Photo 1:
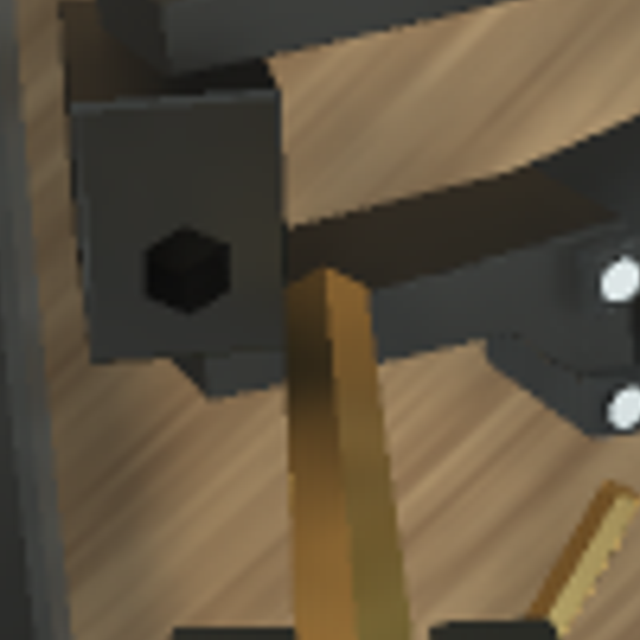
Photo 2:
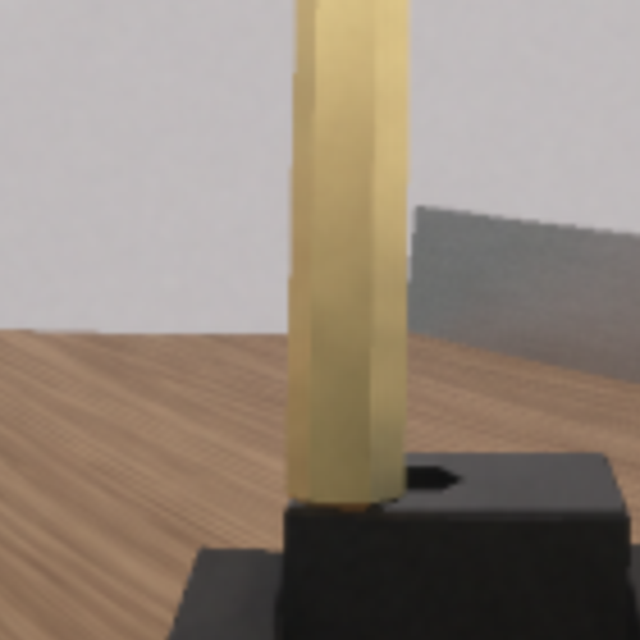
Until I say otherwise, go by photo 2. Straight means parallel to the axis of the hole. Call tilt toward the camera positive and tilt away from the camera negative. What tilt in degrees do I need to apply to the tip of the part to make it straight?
-7.5°
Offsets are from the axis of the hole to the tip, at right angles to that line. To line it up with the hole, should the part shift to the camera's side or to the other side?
the other side
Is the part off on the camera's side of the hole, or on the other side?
the camera's side
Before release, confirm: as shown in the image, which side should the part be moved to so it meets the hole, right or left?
Right
